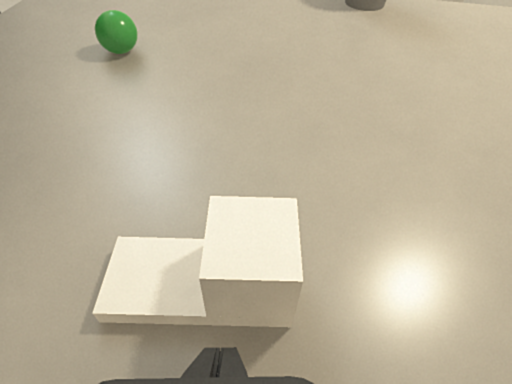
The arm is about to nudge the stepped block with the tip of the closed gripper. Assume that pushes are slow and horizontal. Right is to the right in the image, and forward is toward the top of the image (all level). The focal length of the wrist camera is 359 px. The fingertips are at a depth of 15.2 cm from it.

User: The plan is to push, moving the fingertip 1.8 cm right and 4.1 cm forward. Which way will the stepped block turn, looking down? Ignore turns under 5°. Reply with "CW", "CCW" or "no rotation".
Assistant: CCW

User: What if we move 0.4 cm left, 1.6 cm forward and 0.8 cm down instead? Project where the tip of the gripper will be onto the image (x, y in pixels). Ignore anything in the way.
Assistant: (214, 324)

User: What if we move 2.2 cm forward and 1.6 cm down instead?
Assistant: (224, 319)

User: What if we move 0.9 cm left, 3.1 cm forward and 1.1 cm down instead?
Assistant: (208, 297)
